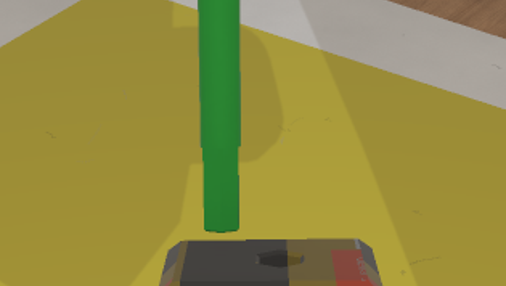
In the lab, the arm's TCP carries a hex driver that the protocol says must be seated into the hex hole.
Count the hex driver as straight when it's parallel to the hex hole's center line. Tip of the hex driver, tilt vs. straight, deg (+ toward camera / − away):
6°
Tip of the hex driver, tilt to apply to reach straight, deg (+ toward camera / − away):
-6°
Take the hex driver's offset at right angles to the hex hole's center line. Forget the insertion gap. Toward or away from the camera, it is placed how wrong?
Too far away from the camera
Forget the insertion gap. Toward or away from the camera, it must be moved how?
Toward the camera
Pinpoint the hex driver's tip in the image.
(221, 229)
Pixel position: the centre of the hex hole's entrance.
(280, 258)
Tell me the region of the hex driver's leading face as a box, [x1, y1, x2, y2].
[204, 225, 239, 233]
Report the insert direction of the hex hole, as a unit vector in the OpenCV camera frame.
[0.05, 0.94, 0.34]
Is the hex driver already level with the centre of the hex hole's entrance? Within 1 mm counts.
yes
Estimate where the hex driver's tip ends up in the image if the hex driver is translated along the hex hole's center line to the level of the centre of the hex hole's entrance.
(222, 236)
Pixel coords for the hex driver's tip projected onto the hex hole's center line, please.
(280, 251)
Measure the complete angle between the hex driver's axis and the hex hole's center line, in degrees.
6 degrees
